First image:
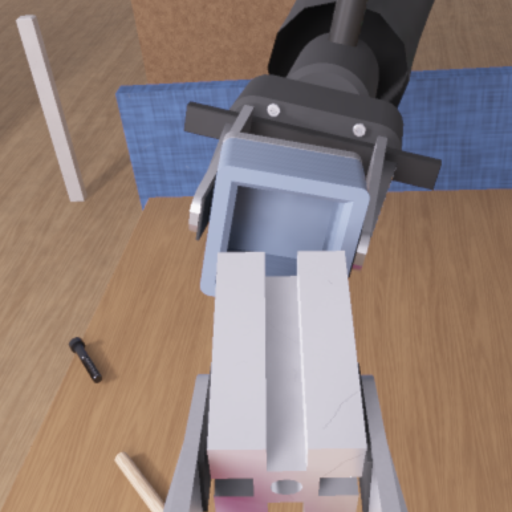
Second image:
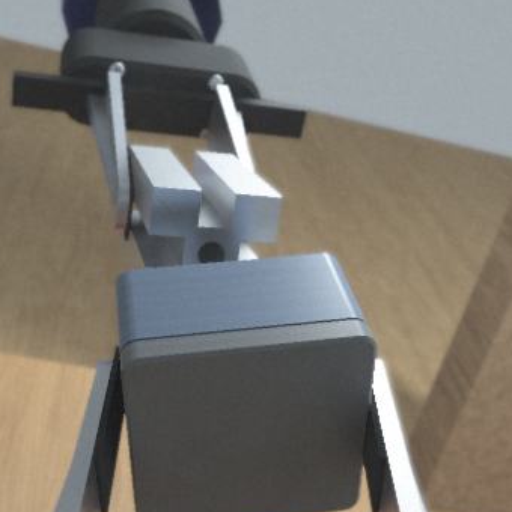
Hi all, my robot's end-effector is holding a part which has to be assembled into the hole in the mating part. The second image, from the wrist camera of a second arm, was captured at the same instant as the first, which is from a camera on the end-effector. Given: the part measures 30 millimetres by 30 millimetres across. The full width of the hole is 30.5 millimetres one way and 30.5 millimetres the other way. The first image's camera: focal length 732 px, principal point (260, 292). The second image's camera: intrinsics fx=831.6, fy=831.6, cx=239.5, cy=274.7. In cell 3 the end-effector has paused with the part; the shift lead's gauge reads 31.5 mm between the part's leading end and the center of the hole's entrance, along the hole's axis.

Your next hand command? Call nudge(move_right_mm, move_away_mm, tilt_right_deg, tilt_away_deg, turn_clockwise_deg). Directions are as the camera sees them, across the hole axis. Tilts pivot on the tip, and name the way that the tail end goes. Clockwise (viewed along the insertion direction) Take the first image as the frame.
nudge(0.0, 3.3, -2, -15, 11)
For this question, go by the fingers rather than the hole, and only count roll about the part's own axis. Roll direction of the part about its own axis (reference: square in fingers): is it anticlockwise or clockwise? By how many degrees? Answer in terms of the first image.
0.4° clockwise
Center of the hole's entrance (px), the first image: (281, 244)
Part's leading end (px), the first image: (280, 294)
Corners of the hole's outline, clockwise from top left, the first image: (237, 188), (344, 206), (321, 295), (221, 280)
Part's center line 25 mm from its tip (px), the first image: (283, 375)
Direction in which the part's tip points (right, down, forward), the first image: [0.00, -0.74, 0.67]
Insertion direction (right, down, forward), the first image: [0.03, -0.54, 0.84]
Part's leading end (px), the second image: (211, 255)
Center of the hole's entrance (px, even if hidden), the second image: (229, 350)
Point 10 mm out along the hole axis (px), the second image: (222, 321)
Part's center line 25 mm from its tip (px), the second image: (192, 226)
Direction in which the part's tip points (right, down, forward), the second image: [0.22, 0.32, -0.92]
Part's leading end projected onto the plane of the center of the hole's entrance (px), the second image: (231, 337)
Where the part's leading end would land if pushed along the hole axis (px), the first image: (281, 234)
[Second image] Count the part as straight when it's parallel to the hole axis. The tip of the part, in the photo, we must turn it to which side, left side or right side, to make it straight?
left
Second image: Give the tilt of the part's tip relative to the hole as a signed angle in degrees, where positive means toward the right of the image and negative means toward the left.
+6.5°
